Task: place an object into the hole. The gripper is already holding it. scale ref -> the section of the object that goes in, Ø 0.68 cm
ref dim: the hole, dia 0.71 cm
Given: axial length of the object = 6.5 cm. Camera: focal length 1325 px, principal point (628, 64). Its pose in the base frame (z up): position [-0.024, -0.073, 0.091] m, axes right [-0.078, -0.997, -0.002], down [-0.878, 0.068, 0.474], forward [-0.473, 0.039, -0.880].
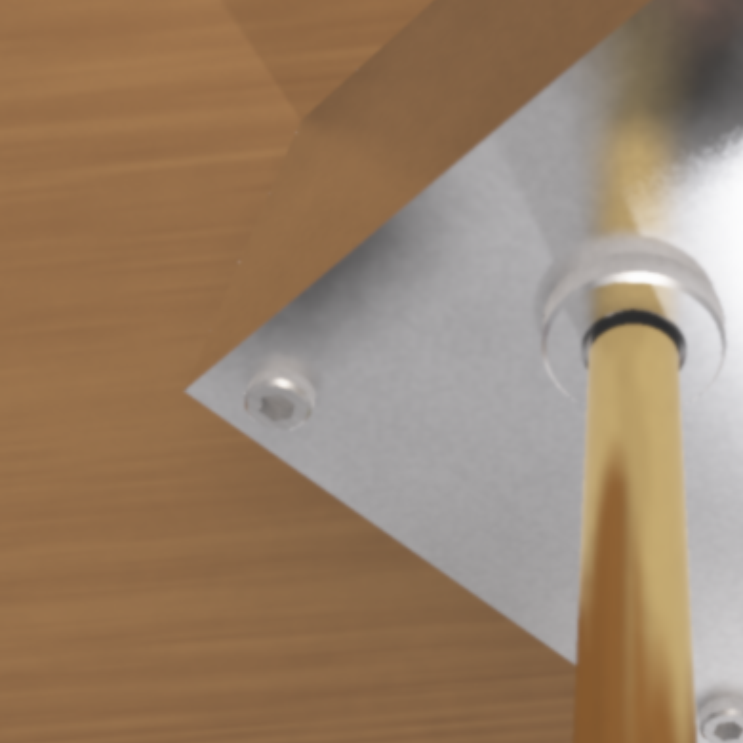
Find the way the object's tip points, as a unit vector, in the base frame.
[0.00, 0.00, -1.00]
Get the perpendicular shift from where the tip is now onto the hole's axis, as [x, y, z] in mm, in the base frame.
[-0.1, 0.0, 0.0]
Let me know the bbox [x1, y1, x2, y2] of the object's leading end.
[588, 324, 678, 394]
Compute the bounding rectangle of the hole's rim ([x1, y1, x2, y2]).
[587, 314, 680, 386]
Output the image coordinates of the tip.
(633, 360)
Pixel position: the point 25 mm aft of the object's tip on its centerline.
(634, 647)
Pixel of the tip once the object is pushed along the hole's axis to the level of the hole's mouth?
(633, 350)
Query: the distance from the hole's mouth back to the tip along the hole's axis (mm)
1.1 mm
